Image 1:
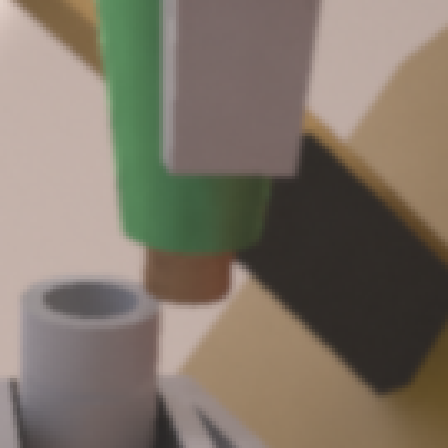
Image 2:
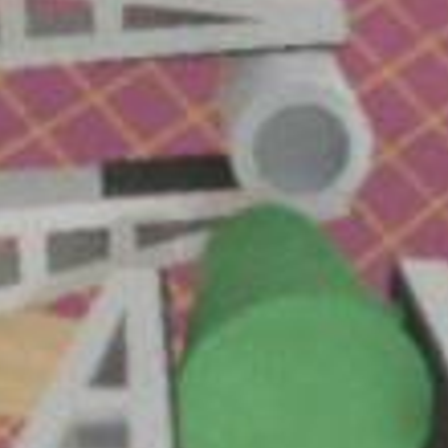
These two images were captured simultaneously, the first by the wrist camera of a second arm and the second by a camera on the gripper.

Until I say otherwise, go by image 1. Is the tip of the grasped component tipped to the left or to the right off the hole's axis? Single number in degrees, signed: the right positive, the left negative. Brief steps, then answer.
Tip at (186, 290)
10 mm back along its center line: (191, 198)
If it were straight, that would be at (191, 198)
The difference has a component of 0.0 px to the left
At about 9.8 px/mm, that's 0.0 / 9.8 = 0.0 mm
Its tail end leans asin(0.0 / 10) = 0° that way
Answer: 0

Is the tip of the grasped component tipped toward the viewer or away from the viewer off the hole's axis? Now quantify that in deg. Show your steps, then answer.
Tip at (186, 290)
10 mm back along its center line: (191, 198)
If it were straight, that would be at (191, 198)
The difference has a component of 0.0 px toward the viewer
At about 2.86 px/mm, that's 0.0 / 2.86 = 0.0 mm
Its tail end leans asin(0.0 / 10) = 0° that way
Answer: 0°

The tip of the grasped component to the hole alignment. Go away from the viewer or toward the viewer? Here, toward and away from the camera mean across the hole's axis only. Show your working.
Image 1: tip at (186, 290), hole at (91, 299)
Image 2: tip at (259, 244), hole at (302, 150)
Let g be the gap along the axis, d the offset away from image 1's camera, and s the offset to the right in image 1
s ≈ 10.2 mm
In image 1 it looks 1.3 mm out along the axis: 0.93 g + 0.37 d - 0.02 s = 1.3
In image 2 it looks -7.9 mm across the axis (right is positive): 0.88 d - 0.48 s = -7.9
Solving: g = 3.0 mm, d = -3.4 mm
Answer: away
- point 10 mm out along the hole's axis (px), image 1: (93, 211)
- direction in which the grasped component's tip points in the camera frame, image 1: [0.02, 0.92, 0.39]
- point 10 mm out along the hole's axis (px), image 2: (314, 181)
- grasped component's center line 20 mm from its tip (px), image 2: (279, 323)
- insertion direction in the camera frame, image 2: [-0.01, -0.35, 0.94]
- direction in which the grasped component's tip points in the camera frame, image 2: [-0.01, -0.35, 0.94]
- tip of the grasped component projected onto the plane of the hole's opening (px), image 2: (257, 234)
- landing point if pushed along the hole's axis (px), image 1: (185, 316)
